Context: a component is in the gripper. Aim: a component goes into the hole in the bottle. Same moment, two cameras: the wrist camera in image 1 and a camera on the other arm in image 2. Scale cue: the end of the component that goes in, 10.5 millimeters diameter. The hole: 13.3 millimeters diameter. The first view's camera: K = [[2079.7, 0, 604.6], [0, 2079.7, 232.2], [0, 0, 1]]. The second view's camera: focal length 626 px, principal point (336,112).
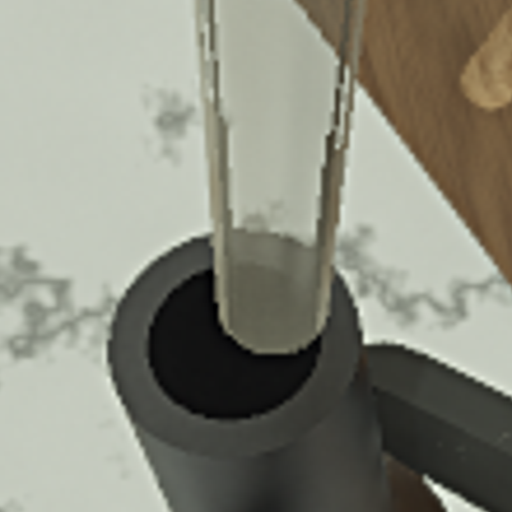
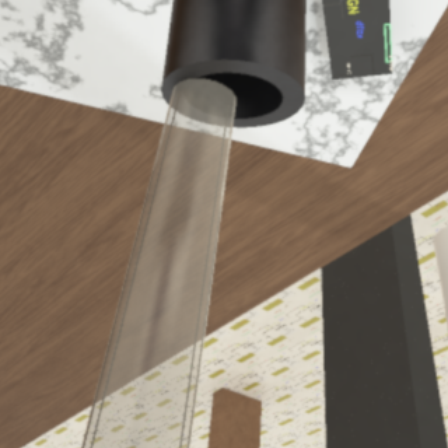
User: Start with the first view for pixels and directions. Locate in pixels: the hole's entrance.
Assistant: (234,340)
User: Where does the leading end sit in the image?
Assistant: (273,304)
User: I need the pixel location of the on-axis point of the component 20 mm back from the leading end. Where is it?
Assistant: (276,177)
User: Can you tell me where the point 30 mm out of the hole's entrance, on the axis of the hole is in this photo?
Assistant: (174,141)
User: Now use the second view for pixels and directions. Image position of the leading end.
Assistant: (204,97)
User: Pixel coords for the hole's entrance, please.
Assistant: (234,97)
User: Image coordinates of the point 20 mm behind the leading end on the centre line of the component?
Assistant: (177,239)
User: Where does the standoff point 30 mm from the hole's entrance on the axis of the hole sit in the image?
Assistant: (217,329)
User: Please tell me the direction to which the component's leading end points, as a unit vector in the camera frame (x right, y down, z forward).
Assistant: [0.05, -0.84, 0.54]
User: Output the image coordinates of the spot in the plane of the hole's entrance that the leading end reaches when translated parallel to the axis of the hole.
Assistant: (205,92)
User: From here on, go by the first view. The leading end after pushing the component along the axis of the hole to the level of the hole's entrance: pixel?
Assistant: (274,308)
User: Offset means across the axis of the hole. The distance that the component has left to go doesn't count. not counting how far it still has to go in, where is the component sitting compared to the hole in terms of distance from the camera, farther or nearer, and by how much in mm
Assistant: farther, 2 mm
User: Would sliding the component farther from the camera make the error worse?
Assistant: Yes
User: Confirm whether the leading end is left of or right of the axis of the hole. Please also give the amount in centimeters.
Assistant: 0.4 cm right
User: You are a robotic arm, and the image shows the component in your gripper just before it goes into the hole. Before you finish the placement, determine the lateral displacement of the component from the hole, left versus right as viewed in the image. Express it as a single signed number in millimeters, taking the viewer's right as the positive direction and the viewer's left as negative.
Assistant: +4 mm
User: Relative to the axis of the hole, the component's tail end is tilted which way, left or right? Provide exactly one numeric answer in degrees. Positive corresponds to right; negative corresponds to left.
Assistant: 7
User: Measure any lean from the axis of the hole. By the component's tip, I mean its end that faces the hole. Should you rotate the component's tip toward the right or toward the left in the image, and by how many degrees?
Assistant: Toward the right, 7°
